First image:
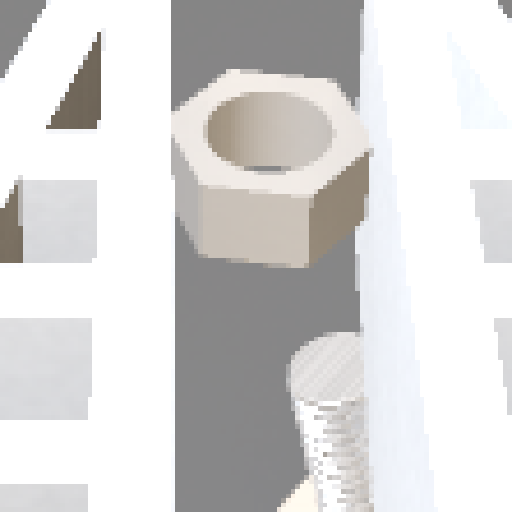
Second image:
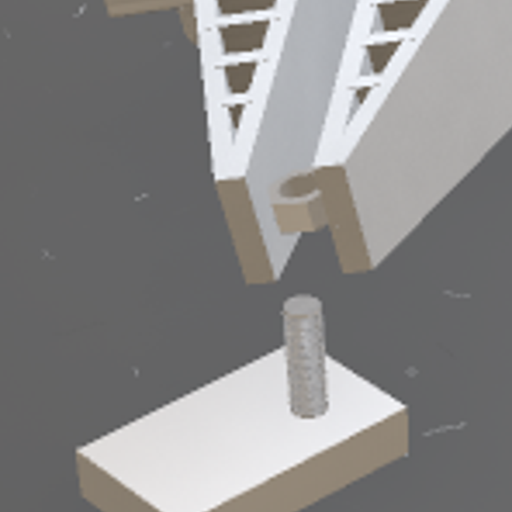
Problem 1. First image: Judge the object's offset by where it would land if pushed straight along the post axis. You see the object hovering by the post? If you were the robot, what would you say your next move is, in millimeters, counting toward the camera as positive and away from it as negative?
-2 mm

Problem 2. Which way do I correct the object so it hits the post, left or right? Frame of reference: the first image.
right

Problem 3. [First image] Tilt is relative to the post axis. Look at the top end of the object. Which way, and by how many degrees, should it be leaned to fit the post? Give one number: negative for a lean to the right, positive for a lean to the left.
+11°
